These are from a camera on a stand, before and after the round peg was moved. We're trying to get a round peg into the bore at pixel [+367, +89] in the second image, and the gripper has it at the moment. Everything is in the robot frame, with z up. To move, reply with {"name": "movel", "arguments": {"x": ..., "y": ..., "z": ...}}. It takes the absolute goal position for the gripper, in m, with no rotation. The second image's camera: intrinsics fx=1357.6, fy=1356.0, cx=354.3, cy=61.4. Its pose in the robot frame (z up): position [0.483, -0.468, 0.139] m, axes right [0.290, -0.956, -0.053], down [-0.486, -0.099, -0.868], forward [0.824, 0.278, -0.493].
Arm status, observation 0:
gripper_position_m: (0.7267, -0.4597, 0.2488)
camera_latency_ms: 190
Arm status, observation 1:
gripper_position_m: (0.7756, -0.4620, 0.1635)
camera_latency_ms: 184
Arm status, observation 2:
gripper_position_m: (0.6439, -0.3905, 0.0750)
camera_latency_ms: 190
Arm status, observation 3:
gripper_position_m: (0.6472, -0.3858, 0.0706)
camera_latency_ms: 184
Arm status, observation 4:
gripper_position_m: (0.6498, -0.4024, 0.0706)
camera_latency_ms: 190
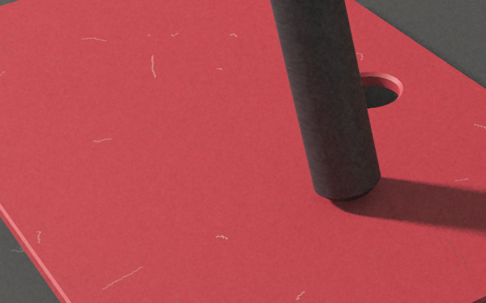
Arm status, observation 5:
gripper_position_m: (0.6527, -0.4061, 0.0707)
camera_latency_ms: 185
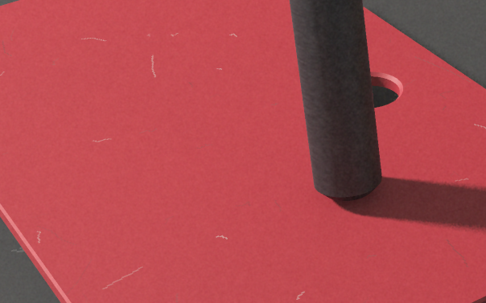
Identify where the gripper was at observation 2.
(0.6439, -0.3905, 0.0750)
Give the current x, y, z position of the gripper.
(0.6527, -0.4061, 0.0707)
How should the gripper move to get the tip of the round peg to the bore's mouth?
{"name": "movel", "arguments": {"x": 0.6833, "y": -0.4001, "z": 0.0700}}
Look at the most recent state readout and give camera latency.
185 ms
